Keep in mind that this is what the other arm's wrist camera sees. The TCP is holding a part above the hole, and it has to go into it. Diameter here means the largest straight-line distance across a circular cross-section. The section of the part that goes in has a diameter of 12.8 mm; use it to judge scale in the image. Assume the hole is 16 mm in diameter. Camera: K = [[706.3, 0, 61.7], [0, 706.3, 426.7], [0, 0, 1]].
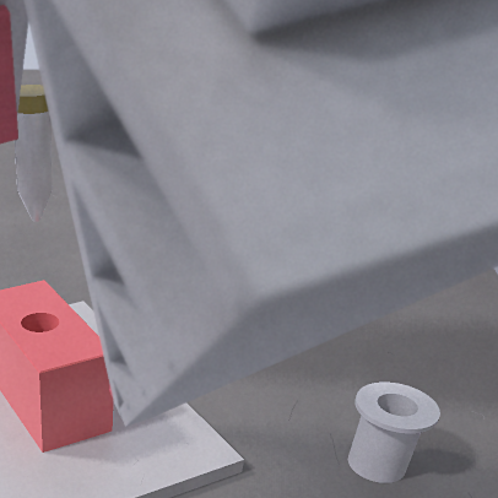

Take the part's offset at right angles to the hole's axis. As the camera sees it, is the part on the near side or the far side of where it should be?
the near side

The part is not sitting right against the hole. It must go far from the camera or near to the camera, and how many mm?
Far from the camera, by 2 mm.
